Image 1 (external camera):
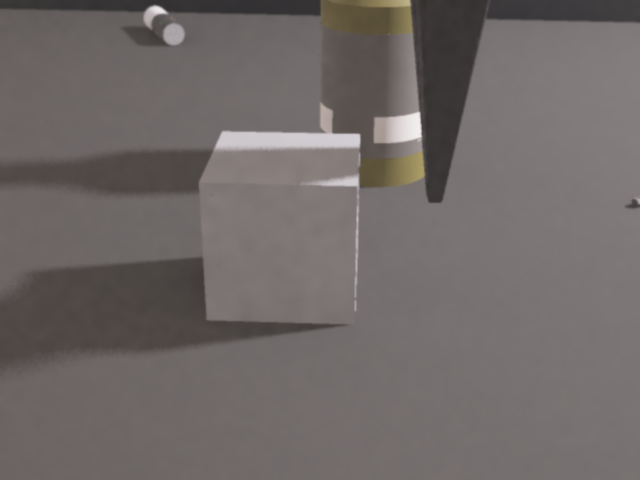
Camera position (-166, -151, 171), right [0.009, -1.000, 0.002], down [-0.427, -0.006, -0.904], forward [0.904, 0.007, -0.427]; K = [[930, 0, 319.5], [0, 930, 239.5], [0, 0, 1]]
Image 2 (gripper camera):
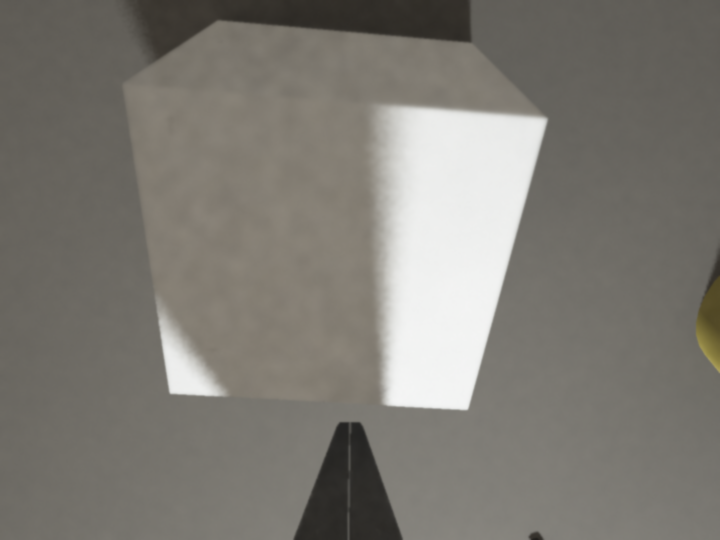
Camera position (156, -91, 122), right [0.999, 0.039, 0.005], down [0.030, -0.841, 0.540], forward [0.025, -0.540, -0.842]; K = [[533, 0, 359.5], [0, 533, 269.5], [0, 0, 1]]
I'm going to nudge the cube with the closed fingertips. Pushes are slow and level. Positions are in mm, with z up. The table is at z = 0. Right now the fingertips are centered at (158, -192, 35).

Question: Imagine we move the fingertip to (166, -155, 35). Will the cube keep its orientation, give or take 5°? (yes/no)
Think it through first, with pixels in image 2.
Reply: The push goes from (349, 428) to (391, 306).
In image 2, it goes mostly up.
The center of mass is at (334, 202). Projected to the push's height, it's at (332, 221).
The push's line passes right of the center of mass.
Pushing up, right of the center of mass, turns it counterclockwise.
Answer: no

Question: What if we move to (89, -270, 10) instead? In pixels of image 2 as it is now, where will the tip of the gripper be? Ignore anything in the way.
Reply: (151, 516)
